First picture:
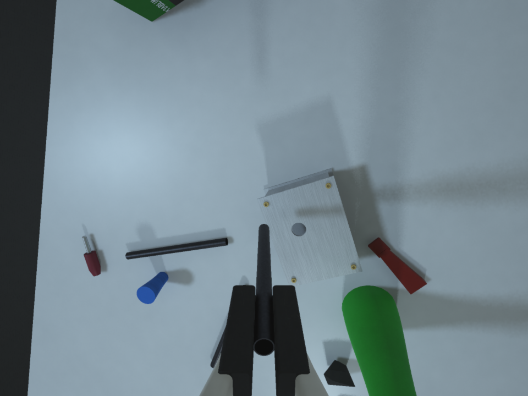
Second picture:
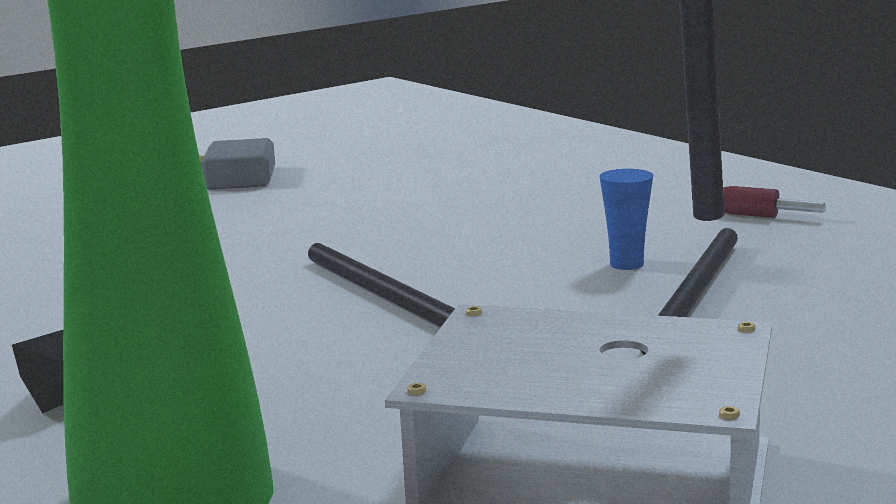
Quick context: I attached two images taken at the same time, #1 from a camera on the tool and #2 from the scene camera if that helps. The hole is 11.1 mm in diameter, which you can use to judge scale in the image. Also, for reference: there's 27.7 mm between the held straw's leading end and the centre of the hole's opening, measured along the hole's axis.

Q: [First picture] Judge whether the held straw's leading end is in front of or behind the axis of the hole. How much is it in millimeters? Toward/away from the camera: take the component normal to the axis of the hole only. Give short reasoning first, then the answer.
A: The first picture: tip at [263, 228], hole at [298, 229]
The second picture: tip at [708, 214], hole at [623, 349]
Let g be the gap along the axis, d the offset away from the first picture's camera, and s the offset to the right in the first picture
s ≈ -23.7 mm
In the first picture it looks 3.0 mm out along the axis: 0.38 g + 0.92 d + 0.13 s = 3.0
In the second picture it looks 31.0 mm out along the axis: 0.92 g + 0.26 d - 0.28 s = 31.0
Solving: g = 27.9 mm, d = -4.9 mm
Answer: In front, 4.9 mm
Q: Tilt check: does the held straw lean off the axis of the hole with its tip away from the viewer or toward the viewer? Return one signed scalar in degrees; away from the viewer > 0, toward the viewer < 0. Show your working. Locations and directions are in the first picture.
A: If it were straight, the held straw would be seen about 24° from end-on
It's seen about 22° from end-on
Its tail end leans 24 - 22 = 2° toward the viewer, so its tip points away from the viewer
Answer: 2
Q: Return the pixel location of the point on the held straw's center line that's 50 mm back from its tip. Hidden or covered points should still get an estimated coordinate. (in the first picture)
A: [263, 265]
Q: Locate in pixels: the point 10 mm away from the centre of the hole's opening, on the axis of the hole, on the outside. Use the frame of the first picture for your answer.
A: [298, 234]
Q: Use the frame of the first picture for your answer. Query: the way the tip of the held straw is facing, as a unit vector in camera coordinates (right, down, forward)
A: [0.00, -0.27, 0.96]
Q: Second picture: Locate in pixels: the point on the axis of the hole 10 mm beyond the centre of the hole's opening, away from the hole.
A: [623, 308]
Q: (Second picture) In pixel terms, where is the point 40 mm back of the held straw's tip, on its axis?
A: [699, 47]
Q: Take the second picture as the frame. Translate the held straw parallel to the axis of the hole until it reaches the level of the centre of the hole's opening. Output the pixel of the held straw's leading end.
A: [707, 326]
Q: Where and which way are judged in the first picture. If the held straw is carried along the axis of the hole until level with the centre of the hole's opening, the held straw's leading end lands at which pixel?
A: [270, 215]
